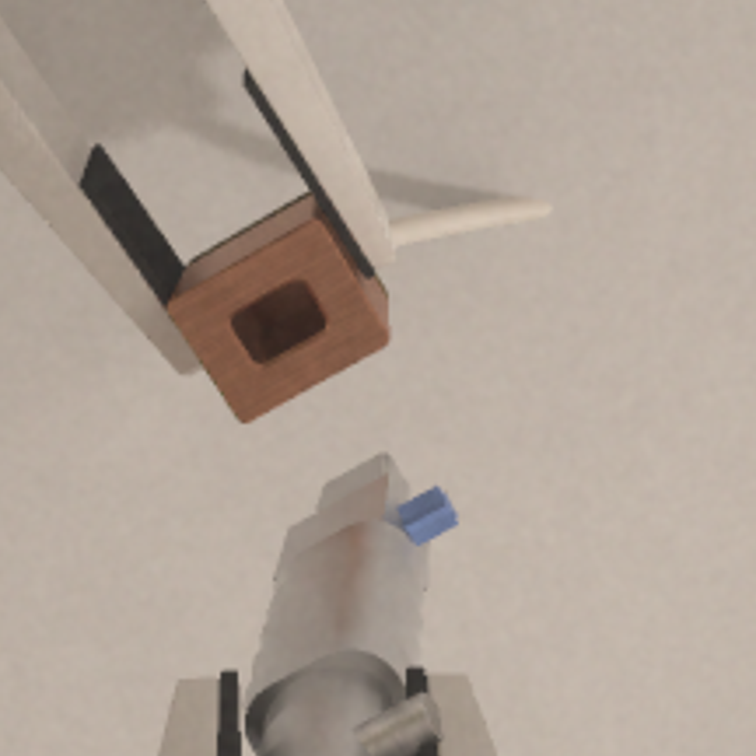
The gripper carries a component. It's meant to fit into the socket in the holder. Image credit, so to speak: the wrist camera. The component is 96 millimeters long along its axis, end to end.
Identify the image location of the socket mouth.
(278, 323)

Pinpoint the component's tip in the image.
(366, 489)

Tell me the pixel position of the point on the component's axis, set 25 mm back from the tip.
(355, 555)

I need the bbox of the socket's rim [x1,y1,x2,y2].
[226, 278, 330, 368]

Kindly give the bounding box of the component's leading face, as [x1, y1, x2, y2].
[321, 450, 411, 527]

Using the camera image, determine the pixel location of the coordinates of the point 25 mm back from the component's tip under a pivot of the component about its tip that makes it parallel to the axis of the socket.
(366, 569)

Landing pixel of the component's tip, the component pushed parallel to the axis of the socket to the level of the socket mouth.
(366, 482)

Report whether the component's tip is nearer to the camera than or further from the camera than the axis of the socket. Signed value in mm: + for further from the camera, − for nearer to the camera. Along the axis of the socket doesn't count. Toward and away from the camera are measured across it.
20.9

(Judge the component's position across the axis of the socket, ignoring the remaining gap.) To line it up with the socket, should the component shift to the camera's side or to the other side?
the camera's side

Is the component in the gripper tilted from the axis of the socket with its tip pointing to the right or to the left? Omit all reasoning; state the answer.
Right

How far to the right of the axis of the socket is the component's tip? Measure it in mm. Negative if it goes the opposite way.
13.0

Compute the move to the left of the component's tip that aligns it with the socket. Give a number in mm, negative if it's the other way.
13.0

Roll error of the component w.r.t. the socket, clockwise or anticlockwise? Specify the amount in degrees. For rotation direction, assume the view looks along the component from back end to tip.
Anticlockwise, 1°

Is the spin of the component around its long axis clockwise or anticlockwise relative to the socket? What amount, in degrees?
Anticlockwise, 1°

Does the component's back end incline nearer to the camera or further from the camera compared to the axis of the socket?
Nearer

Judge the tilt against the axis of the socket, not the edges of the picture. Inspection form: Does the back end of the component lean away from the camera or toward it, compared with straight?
The back end leans 4° toward the camera.
